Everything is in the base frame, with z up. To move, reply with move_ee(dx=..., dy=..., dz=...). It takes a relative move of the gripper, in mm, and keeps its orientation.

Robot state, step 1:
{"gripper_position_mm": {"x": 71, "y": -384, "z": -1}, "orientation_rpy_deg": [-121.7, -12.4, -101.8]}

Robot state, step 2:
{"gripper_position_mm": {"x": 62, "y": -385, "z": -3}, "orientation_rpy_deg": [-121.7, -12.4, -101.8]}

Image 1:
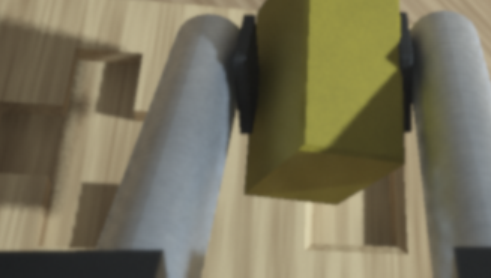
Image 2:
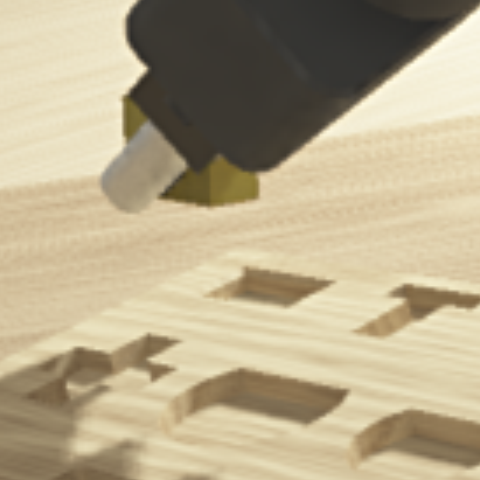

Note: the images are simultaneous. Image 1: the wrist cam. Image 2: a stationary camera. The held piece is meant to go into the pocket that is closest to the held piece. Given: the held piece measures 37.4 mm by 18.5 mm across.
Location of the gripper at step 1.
{"x": 71, "y": -384, "z": -1}
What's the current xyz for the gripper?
{"x": 62, "y": -385, "z": -3}
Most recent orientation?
[-121.7, -12.4, -101.8]
